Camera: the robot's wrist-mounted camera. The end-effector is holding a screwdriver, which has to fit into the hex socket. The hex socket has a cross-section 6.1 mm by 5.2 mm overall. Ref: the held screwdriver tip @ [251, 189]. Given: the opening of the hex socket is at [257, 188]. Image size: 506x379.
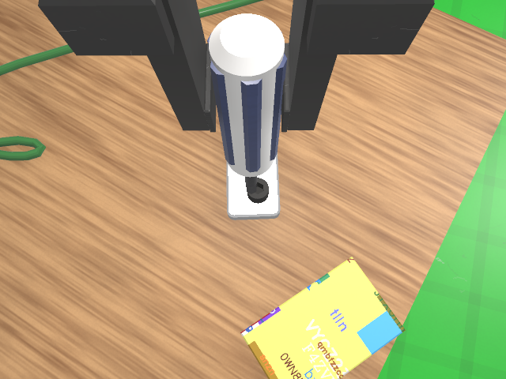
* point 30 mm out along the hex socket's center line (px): [256, 163]
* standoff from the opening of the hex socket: 0.2 mm
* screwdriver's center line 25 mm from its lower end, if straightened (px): [249, 169]
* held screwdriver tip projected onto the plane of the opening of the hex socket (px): [251, 189]
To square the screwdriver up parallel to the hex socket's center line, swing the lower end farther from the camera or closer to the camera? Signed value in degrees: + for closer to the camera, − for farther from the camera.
-1
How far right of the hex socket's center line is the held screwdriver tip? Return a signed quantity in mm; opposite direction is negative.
-2.9
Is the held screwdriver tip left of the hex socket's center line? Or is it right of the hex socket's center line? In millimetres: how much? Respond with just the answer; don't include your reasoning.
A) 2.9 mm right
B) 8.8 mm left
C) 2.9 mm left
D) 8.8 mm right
C
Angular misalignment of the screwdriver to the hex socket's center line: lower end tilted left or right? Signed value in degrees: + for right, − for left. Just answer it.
-1
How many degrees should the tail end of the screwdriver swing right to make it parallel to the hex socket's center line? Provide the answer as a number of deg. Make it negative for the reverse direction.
-1
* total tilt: 1°
